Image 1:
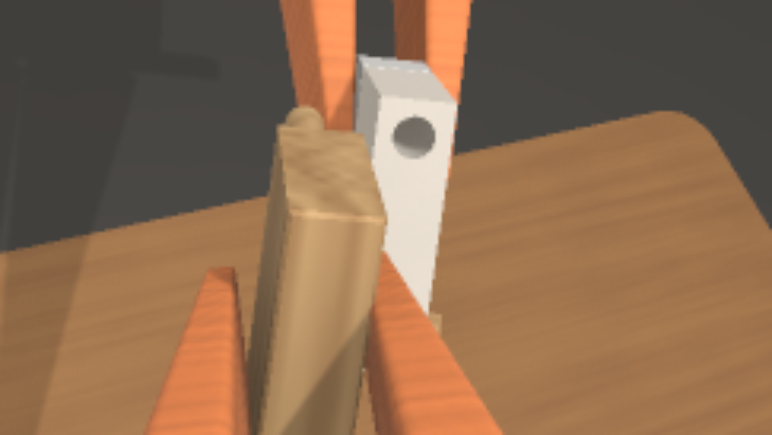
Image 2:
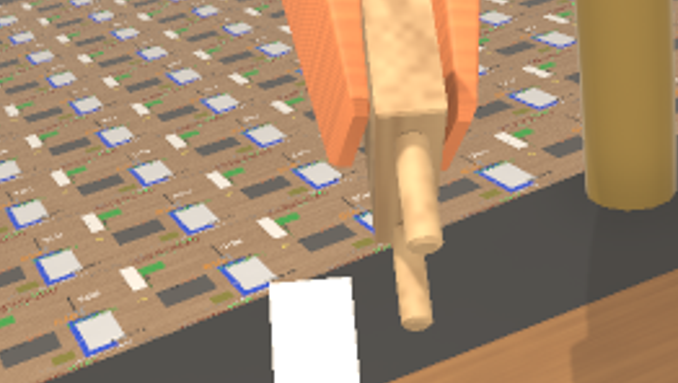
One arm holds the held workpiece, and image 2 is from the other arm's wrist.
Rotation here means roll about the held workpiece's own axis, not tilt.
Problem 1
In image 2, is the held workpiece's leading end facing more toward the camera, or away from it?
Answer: toward

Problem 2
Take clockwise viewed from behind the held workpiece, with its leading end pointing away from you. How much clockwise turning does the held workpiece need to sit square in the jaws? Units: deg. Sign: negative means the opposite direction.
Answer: -12

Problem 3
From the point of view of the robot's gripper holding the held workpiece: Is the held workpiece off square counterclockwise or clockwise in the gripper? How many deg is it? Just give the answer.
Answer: clockwise, 12 degrees

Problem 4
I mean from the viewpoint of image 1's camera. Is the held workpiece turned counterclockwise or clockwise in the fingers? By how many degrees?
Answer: clockwise, 12 degrees
